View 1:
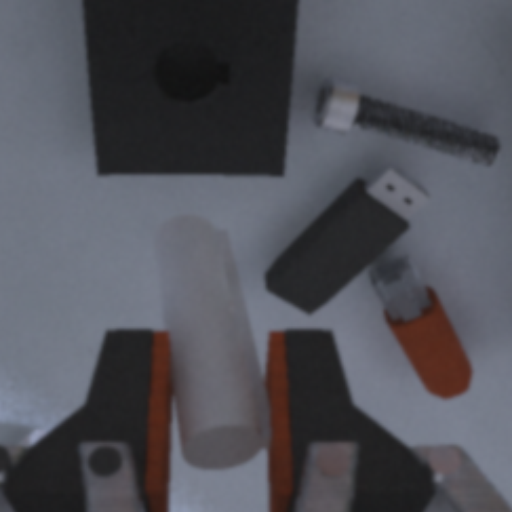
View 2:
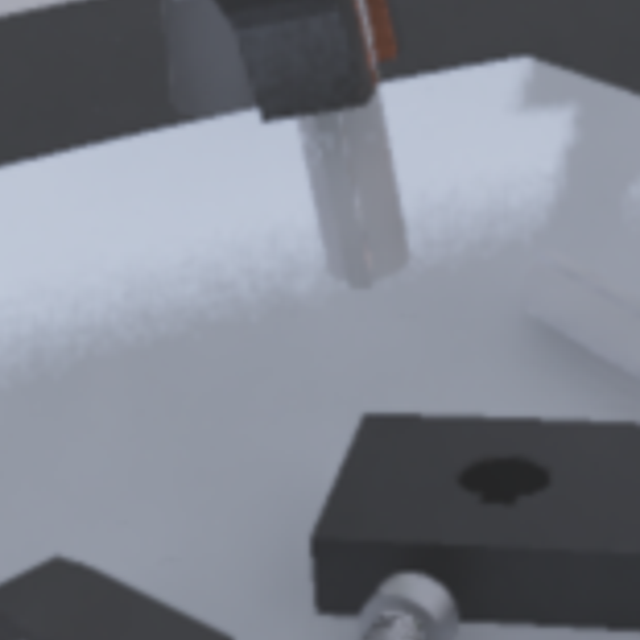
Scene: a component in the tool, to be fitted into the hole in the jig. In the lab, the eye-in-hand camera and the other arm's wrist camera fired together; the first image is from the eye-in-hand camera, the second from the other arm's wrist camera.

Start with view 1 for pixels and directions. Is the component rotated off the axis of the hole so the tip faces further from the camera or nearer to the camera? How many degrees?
4 deg nearer
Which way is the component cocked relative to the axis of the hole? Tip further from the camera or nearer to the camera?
Nearer
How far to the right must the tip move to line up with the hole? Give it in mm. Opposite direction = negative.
-1.6
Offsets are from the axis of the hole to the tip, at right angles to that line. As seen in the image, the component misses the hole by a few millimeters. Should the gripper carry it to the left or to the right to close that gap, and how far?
To the left, 1.6 mm
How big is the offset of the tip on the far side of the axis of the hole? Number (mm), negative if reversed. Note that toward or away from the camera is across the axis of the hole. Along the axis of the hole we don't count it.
18.2
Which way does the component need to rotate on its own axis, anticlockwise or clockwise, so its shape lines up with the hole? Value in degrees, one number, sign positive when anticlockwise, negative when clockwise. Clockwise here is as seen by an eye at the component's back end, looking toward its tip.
-1
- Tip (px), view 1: (184, 239)
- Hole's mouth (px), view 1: (187, 74)
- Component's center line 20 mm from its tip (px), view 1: (198, 318)
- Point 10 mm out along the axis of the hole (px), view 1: (185, 94)
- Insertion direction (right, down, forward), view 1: [0.00, -0.77, 0.64]
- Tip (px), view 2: (368, 261)
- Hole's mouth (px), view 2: (504, 475)
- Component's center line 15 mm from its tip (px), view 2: (350, 168)
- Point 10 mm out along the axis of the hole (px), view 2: (502, 414)
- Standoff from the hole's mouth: 33.8 mm
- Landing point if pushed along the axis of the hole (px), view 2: (382, 472)
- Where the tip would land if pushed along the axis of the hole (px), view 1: (189, 149)
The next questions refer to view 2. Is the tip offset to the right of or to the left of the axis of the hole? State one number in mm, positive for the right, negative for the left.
-18.1
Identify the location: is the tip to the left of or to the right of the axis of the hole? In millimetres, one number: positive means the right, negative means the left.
-18.1
